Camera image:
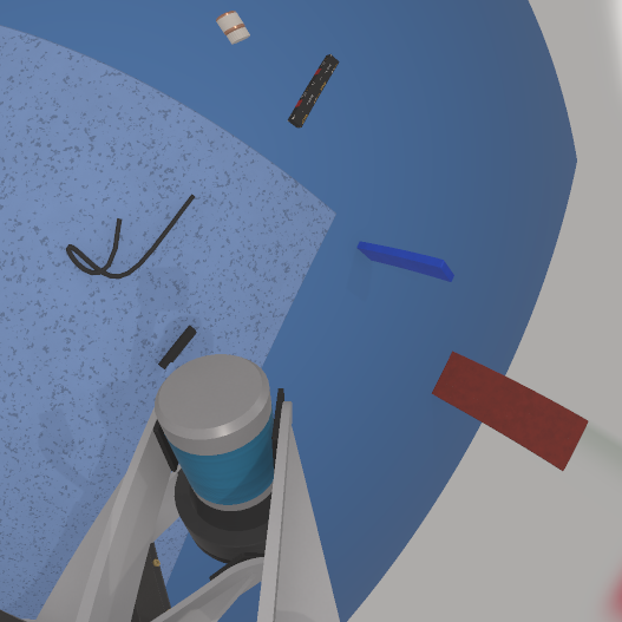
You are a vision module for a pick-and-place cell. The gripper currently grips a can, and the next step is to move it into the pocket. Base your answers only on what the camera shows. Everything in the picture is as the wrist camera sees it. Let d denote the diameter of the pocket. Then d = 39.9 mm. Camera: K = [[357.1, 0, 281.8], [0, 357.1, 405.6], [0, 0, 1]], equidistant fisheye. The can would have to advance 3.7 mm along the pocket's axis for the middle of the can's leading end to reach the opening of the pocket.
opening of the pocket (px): [238, 485]
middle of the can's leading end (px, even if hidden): [235, 473]
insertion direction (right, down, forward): [0.01, 0.69, 0.72]
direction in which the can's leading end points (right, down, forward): [0.06, 0.68, 0.73]
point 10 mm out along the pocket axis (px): [235, 471]
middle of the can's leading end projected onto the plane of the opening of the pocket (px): [236, 478]
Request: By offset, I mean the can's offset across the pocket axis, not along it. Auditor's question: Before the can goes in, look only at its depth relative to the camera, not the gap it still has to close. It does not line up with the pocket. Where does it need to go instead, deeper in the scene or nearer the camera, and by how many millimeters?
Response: Nearer the camera, 3.6 mm
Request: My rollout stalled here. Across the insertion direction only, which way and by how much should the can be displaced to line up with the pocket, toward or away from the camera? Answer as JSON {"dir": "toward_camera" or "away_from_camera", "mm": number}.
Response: {"dir": "toward_camera", "mm": 3.6}
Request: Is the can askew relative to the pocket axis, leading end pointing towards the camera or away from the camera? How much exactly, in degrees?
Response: 0.0 degrees
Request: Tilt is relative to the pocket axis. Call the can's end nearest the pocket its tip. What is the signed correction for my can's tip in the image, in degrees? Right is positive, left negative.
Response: -3.0°
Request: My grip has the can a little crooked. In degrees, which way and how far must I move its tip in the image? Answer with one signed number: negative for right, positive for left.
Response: 3.0°
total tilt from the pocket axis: 3.0 degrees
